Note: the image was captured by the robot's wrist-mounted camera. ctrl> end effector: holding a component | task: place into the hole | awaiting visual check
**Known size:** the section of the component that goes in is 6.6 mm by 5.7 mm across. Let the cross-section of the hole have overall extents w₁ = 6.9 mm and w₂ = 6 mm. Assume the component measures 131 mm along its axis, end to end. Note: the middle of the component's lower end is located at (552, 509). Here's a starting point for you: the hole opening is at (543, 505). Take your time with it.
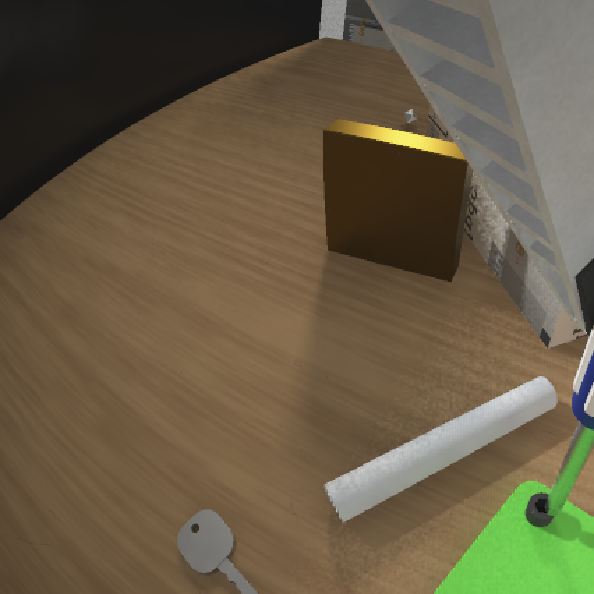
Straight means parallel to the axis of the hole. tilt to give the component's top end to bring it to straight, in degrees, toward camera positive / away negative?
-8°
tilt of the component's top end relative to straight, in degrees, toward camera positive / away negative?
+8°
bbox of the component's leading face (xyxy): [544, 501, 560, 516]
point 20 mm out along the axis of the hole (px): (553, 484)
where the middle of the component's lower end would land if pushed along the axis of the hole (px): (551, 511)
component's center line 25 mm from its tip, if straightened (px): (566, 481)
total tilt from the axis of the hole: 8 deg
